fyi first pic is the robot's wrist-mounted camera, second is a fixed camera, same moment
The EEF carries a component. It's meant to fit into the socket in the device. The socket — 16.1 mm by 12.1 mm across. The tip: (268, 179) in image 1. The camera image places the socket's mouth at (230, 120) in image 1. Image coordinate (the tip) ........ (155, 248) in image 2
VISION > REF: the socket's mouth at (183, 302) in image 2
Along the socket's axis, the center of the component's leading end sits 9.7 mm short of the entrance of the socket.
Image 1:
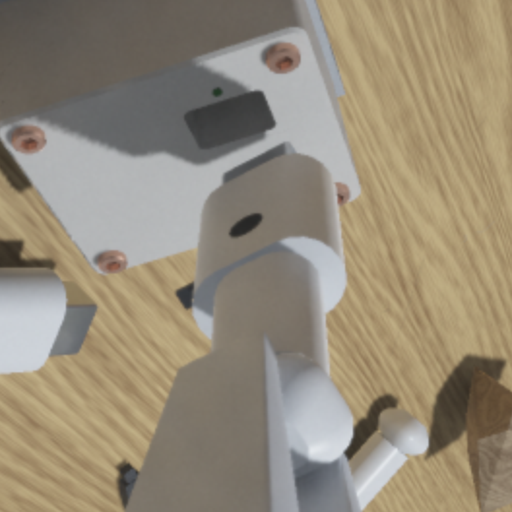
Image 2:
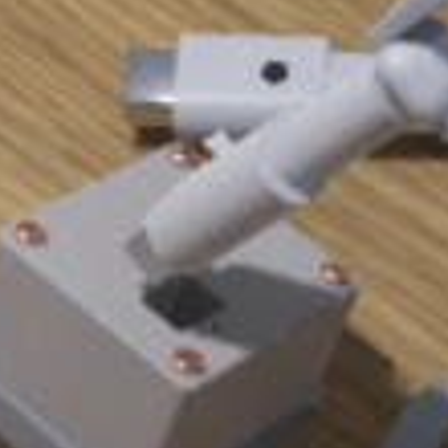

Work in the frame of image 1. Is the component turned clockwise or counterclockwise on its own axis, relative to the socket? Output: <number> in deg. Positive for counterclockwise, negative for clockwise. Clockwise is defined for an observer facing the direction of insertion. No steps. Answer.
11
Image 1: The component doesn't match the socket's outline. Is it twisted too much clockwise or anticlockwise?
anticlockwise
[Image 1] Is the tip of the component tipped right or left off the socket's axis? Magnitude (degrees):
Right, 5°
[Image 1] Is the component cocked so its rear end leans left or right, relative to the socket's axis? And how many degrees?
Left, 5°
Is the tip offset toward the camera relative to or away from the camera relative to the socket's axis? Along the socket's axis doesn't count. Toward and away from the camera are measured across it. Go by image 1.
Away
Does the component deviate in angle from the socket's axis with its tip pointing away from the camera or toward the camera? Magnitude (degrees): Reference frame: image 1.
Away, 27°
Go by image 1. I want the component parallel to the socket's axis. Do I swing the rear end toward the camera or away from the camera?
Away
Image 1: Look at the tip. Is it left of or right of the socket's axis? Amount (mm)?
Right, 4.9 mm
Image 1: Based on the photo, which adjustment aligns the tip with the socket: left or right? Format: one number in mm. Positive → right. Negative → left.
-4.9
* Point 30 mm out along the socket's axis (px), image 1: (254, 243)
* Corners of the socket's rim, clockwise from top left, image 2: (136, 298), (186, 271), (229, 306), (180, 334)
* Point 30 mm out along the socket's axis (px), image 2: (229, 190)
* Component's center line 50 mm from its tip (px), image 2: (315, 143)
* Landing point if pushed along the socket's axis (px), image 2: (141, 283)
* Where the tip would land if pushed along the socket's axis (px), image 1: (260, 141)
